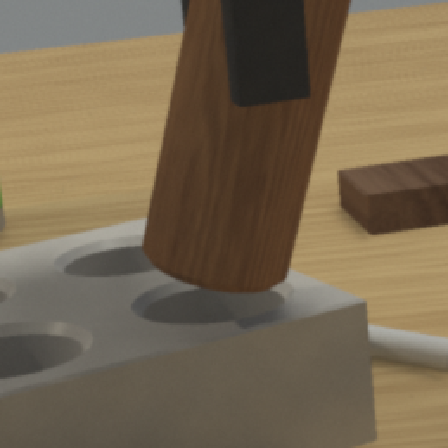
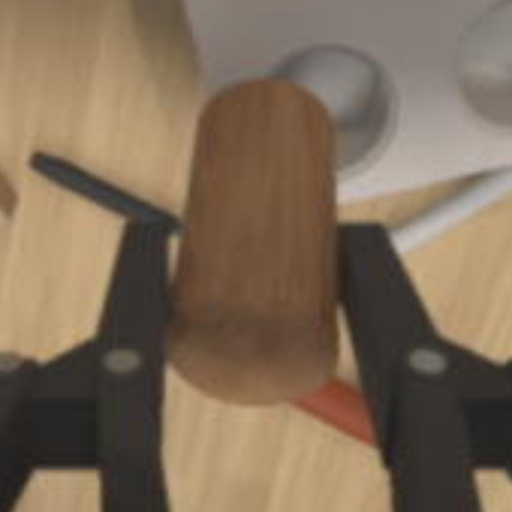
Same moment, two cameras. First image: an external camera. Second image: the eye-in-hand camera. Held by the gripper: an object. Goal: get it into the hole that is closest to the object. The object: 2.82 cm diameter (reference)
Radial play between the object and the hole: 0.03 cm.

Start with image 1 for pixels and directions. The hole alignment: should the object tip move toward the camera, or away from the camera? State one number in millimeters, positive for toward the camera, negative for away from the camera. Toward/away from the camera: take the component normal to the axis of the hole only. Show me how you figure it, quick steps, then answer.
Image 1: tip at [212, 269], hole at [212, 297]
Image 2: tip at [265, 128], hole at [323, 118]
Let g be the gap along the axis, d the offset away from image 1's camera, and s the offset to the right in image 1
s ≈ 0.6 mm
In image 1 it looks 5.4 mm out along the axis: 0.95 g + 0.3 d = 5.4
In image 2 it looks -11.6 mm across the axis (right is positive): 0.86 d - 0.51 s = -11.6
Solving: g = 9.8 mm, d = -13.1 mm
So: -13.1
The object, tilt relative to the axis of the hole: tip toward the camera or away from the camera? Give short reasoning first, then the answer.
If it were straight, the object would be seen about 74° from end-on
It's seen about 72° from end-on
Its back end leans 74 - 72 = 2° toward the camera, so its tip points away from the camera
So: away
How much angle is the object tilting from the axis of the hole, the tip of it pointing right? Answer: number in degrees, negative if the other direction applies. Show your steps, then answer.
Tip at [212, 269]
30 mm back along its center line: [245, 117]
If it were straight, that would be at [195, 113]
The difference has a component of 48.8 px right
At about 5.46 px/mm, that's 48.8 / 5.46 = 8.9 mm
Its back end leans asin(8.9 / 30) = 17° that way, so its tip points left
So: -17
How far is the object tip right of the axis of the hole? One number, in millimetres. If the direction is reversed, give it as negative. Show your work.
Tip at [212, 269], hole at [212, 297]
Gap along the axis ≈ 9.7 mm
Pushed straight in, it lands at [217, 317]
Its miss has a component of 3.3 px right
Scale that way ≈ 5.11 px/mm
Offset = 3.3 / 5.11 = 0.6 mm
So: 0.6
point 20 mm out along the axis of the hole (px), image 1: [201, 201]
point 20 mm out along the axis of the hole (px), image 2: [336, 156]
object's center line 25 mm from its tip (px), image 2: [260, 213]
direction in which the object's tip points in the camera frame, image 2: [0.10, -0.67, 0.73]
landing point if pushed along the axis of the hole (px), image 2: [262, 110]
